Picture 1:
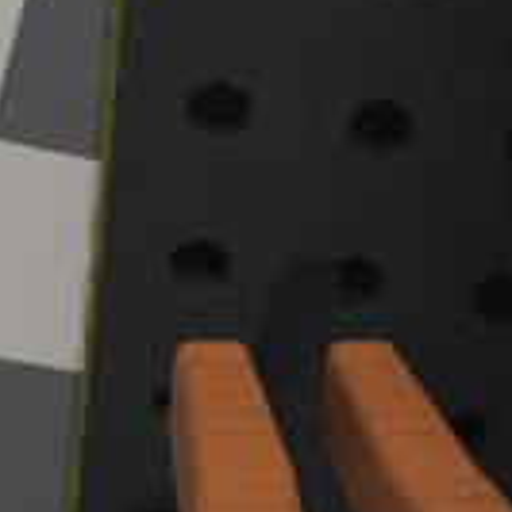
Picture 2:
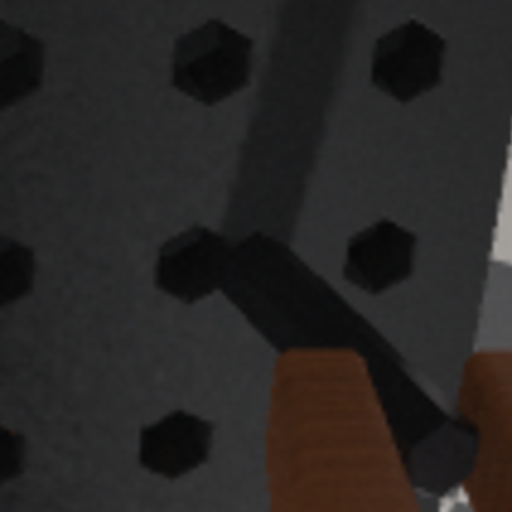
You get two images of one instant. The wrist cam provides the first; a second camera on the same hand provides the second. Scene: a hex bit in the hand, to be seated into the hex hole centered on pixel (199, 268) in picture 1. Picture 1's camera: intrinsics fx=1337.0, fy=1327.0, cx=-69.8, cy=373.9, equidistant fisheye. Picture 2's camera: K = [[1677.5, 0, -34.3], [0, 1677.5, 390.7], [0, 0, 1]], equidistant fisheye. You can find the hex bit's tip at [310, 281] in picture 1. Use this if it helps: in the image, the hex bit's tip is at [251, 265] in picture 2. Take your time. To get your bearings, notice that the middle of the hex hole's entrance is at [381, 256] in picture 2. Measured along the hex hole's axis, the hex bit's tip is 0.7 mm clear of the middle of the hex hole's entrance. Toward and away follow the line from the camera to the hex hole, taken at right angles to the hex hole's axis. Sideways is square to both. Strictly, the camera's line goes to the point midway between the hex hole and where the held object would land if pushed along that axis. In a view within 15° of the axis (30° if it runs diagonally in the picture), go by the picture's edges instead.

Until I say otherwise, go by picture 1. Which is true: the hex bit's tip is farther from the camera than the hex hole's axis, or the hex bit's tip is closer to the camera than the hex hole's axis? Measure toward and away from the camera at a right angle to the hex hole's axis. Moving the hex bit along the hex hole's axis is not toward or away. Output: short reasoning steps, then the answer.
Picture 1: leading end at [310, 281], hex hole at [199, 268]
Picture 2: leading end at [251, 265], hex hole at [381, 256]
Let g be the gap along the axis, d the offset away from picture 1's camera, and s the offset to the right in picture 1
s ≈ 14.2 mm
In picture 1 it looks 2.4 mm out along the axis: 0.44 g + 0.9 d - 0.08 s = 2.4
In picture 2 it looks -7.6 mm out along the axis: 0.58 g - 0.73 d - 0.37 s = -7.6
Solving: g = 0.6 mm, d = 3.7 mm
=> farther

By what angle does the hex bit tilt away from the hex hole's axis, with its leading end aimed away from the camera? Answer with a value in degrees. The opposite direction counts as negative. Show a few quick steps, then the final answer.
If it were straight, the hex bit would be seen about 27° from end-on
It's seen about 25° from end-on
Its tail end leans 27 - 25 = 2° closer to the camera, so its leading end points farther from the camera
=> 2

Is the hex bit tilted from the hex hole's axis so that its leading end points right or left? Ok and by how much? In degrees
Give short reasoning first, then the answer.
Leading end at [310, 281]
30 mm back along its center line: [291, 394]
If it were straight, that would be at [335, 401]
The difference has a component of 42.6 px left
At about 8.87 px/mm, that's 42.6 / 8.87 = 4.8 mm
Its tail end leans asin(4.8 / 30) = 9° that way, so its leading end points right
=> 9° right

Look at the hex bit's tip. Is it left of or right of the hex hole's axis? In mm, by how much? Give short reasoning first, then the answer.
Leading end at [310, 281], hex hole at [199, 268]
Gap along the axis ≈ 0.7 mm
Pushed straight in, it lands at [309, 279]
Its miss has a component of 107.8 px right
Scale that way ≈ 7.57 px/mm
Offset = 107.8 / 7.57 = 14.2 mm
=> 14.2 mm right

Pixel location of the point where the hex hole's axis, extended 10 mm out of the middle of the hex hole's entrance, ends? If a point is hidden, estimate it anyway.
[201, 303]

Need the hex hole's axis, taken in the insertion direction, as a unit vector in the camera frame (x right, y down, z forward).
[0.15, -0.51, 0.85]

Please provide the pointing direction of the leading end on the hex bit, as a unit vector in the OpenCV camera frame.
[0.31, -0.48, 0.82]

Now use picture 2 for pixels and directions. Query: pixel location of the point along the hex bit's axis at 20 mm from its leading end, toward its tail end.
[347, 361]

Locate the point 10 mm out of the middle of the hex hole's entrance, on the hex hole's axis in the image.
[416, 301]

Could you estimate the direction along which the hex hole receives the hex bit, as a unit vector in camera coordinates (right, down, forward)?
[-0.15, -0.52, 0.84]

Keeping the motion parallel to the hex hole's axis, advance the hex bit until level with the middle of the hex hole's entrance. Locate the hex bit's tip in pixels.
[249, 262]
